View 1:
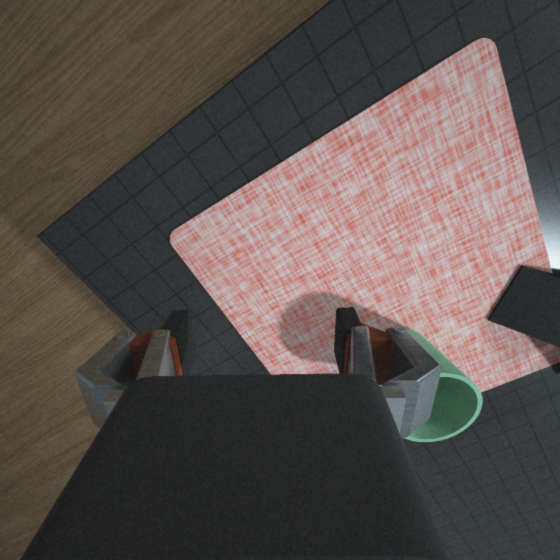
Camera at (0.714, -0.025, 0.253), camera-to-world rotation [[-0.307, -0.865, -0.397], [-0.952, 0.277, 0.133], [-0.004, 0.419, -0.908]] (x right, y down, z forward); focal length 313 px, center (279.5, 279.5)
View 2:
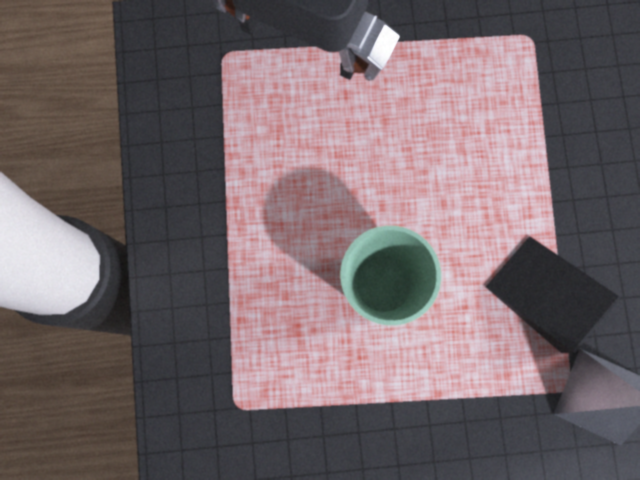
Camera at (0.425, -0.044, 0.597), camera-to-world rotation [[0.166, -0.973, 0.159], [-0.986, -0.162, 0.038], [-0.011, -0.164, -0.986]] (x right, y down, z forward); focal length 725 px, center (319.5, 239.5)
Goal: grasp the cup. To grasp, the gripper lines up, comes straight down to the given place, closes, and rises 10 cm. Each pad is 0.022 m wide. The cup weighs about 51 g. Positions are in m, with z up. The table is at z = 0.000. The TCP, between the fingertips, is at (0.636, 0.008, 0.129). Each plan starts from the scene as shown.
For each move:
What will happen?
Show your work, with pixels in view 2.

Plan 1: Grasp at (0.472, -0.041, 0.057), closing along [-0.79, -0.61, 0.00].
Open fingertips: (312, 256) and (355, 335)
Their height above the table: 0.057 m
Way in: clear.
The fingers overlap it by 0.016 m from their tips.
They meet a corner or a slope.
That's too steep for friction to hold.
Answer: It slips out as the fingers close.

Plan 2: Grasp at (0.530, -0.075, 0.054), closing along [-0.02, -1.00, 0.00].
Open fingertips: (347, 220) and (434, 236)
Their height above the table: 0.054 m
Way in: clear.
The fingers overlap it by 0.020 m from their tips.
They meet a corner or a slope.
That's too steep for friction to hold.
Answer: It slips out as the fingers close.
